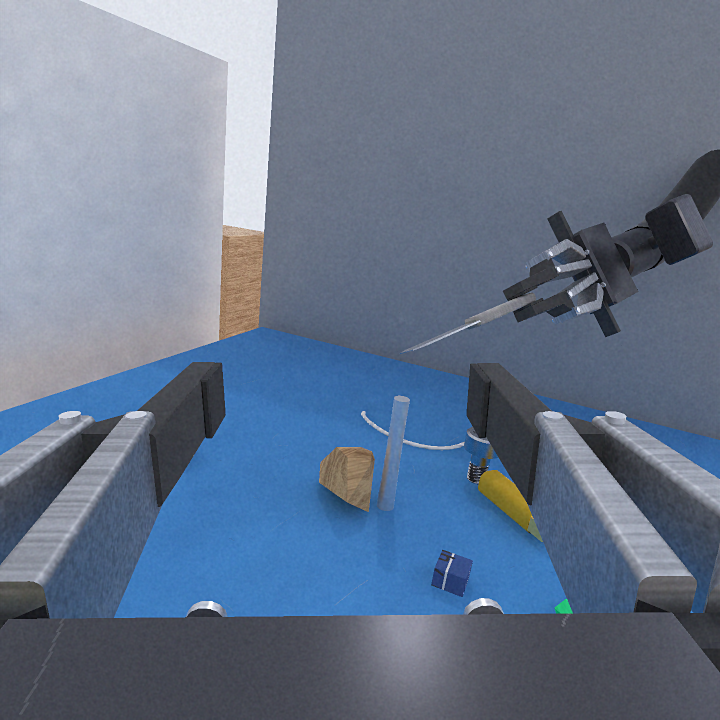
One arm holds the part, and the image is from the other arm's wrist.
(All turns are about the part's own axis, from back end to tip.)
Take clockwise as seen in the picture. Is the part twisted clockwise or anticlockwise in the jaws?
Clockwise
